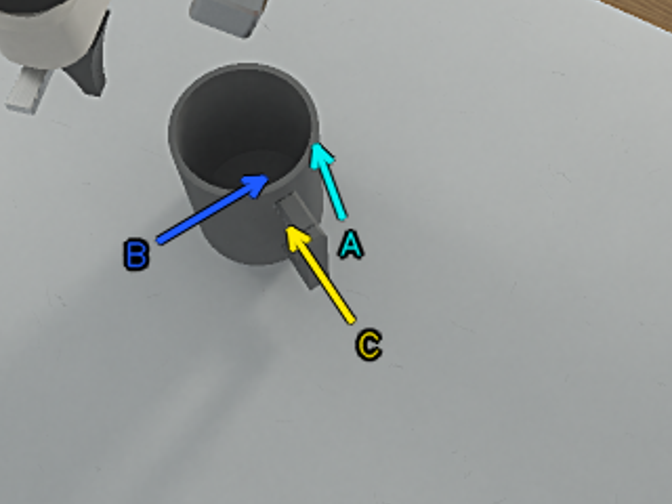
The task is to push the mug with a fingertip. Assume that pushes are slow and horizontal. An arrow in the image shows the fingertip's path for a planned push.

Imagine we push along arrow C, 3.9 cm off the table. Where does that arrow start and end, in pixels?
From [351, 320] to [290, 230]

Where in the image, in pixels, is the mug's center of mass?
[259, 183]

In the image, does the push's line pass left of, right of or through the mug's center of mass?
Through it

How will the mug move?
It slides along with almost no turn.
